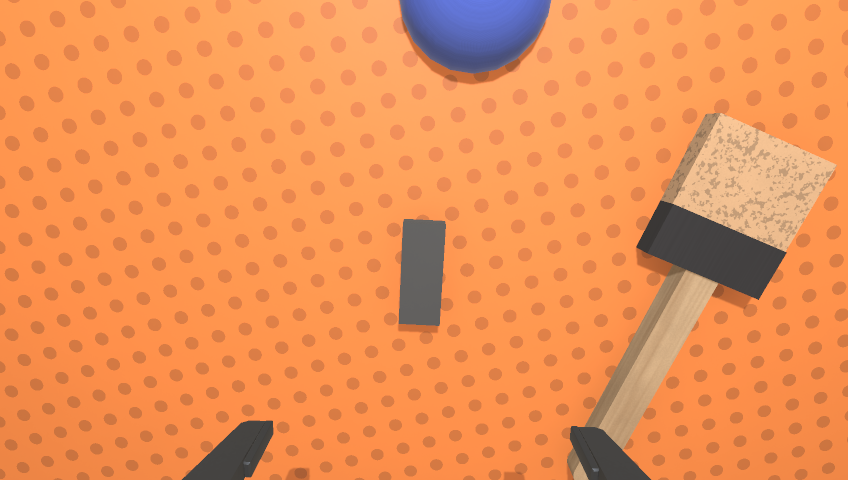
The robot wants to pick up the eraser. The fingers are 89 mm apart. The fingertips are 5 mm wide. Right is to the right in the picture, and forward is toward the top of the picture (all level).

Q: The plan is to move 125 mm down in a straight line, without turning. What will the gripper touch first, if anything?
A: The table
